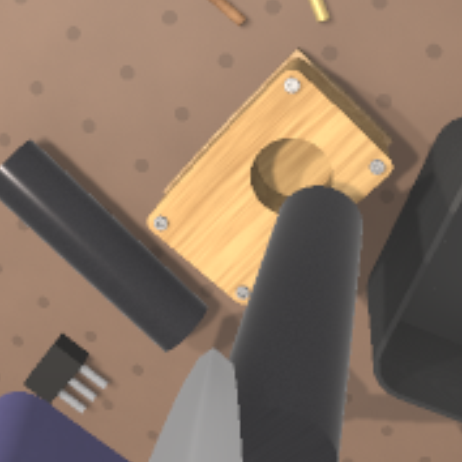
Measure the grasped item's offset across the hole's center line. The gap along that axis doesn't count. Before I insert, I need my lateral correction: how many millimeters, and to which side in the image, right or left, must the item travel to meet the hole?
13 mm, left
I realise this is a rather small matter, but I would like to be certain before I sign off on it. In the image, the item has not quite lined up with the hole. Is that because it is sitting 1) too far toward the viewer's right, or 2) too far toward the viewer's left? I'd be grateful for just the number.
1
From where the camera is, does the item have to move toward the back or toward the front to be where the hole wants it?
front
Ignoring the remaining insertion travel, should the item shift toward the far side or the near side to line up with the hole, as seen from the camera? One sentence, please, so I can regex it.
It should shift toward the near side.
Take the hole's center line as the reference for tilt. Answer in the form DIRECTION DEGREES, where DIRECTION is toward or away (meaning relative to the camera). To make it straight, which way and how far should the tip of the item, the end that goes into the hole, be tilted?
away 6
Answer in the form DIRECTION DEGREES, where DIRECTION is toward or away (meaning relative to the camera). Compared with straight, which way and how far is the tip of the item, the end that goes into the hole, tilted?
toward 6
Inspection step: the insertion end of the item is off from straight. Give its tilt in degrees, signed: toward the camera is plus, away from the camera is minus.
6°
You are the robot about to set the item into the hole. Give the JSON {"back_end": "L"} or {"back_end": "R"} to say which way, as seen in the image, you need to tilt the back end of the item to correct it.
{"back_end": "R"}
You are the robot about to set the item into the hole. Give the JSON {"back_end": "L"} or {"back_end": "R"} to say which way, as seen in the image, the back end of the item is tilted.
{"back_end": "L"}
